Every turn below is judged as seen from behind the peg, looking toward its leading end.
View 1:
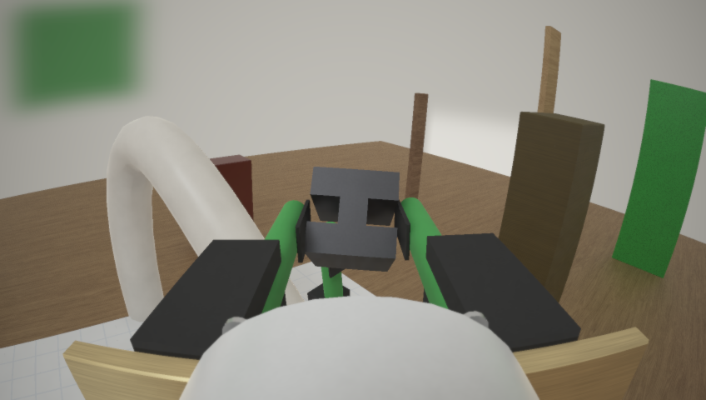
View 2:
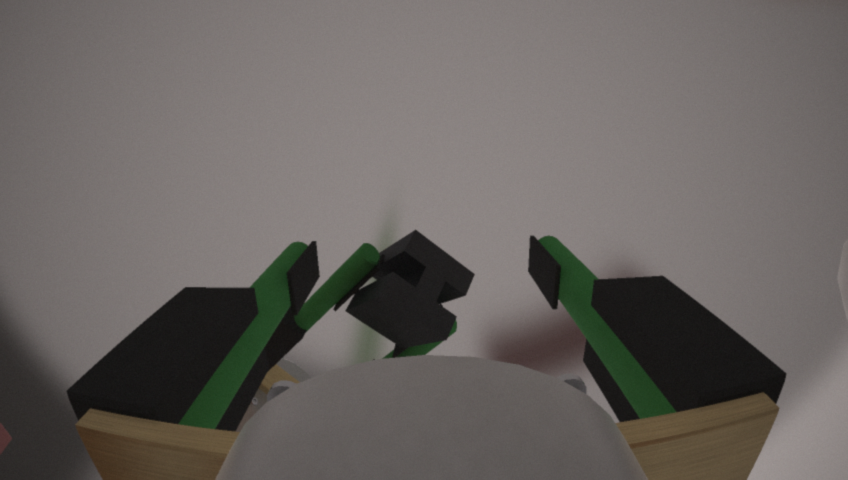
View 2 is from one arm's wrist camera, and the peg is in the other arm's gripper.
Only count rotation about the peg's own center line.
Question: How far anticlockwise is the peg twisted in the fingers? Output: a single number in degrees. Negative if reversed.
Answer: -6
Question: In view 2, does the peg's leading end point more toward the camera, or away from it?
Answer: toward
